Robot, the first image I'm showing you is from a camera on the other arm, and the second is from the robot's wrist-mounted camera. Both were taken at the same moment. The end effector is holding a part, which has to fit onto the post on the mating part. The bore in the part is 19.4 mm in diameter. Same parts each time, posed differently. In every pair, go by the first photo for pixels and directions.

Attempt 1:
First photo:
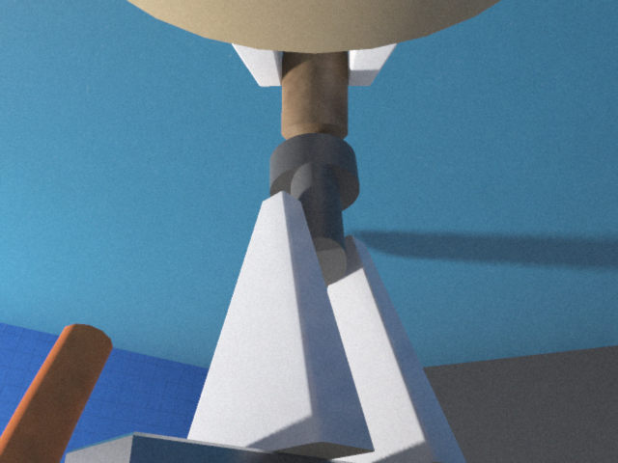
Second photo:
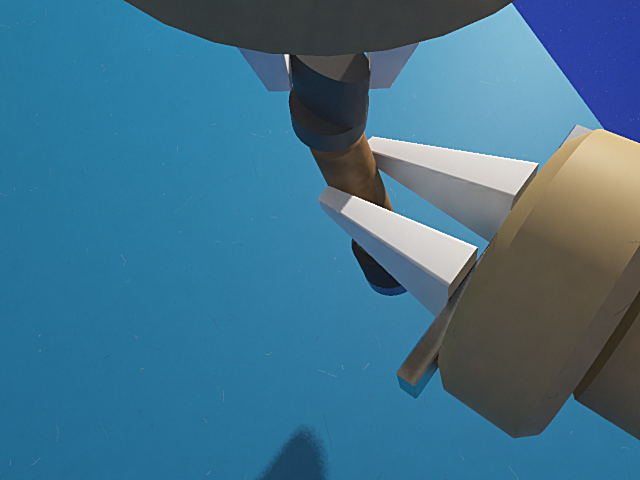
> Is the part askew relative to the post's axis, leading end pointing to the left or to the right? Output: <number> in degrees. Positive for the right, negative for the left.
-3

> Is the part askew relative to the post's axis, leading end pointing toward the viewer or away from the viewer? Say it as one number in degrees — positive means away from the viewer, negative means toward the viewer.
+26

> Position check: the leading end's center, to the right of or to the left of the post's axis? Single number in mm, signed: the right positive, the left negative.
-0.5

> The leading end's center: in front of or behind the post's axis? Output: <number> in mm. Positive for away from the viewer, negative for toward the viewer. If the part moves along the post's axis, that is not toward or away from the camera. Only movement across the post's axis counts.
-0.2
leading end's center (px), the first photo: [312, 162]
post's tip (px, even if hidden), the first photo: [314, 141]
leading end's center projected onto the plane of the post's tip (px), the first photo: [312, 141]
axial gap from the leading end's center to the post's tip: 5.9 mm

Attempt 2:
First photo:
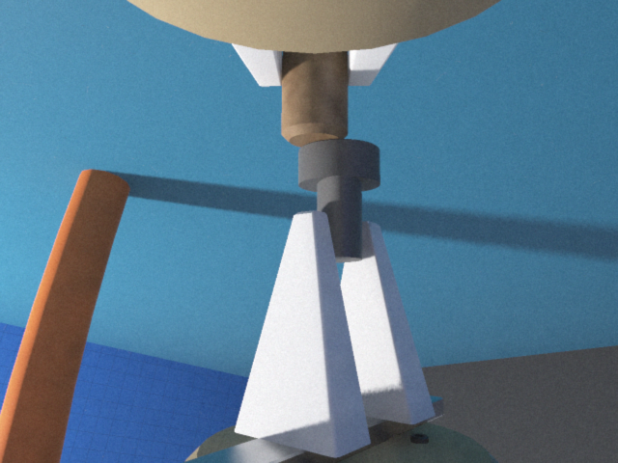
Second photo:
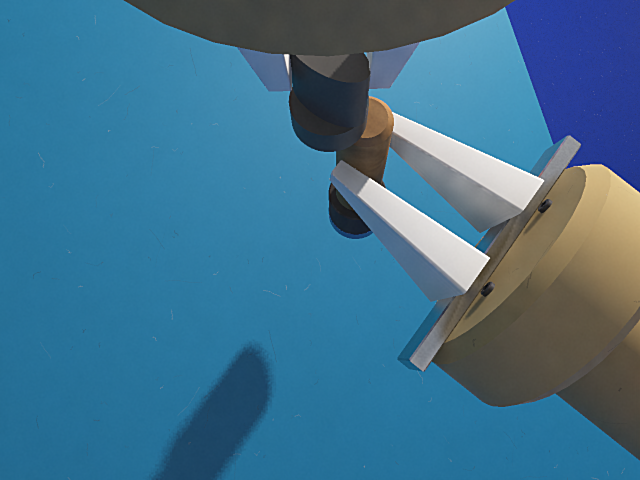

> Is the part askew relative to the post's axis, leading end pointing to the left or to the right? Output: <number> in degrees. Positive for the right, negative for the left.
0

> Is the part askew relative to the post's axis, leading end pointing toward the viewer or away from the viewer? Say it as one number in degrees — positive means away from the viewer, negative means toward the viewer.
0

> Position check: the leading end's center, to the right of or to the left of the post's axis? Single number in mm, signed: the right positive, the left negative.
+6.7

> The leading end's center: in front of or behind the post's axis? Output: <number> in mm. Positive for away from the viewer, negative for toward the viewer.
+8.8
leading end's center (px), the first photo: [339, 150]
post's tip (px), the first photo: [314, 141]
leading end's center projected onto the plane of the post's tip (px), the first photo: [339, 150]
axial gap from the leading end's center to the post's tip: 0.1 mm
